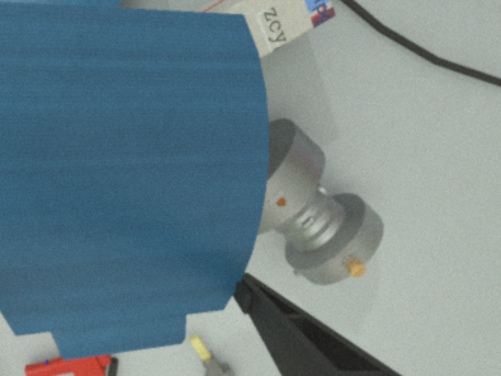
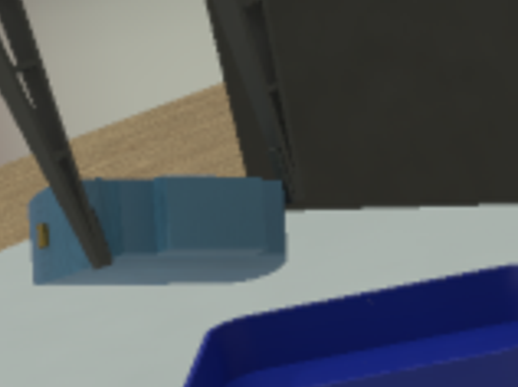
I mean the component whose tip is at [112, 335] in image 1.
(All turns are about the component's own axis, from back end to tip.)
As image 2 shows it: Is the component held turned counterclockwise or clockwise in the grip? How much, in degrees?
clockwise, 17°
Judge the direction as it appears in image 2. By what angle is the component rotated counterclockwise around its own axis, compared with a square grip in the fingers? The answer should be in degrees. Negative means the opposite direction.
-17
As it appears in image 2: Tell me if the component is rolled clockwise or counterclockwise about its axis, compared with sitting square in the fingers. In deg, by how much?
clockwise, 17°
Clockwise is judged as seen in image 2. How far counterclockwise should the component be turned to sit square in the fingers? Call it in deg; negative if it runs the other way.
17
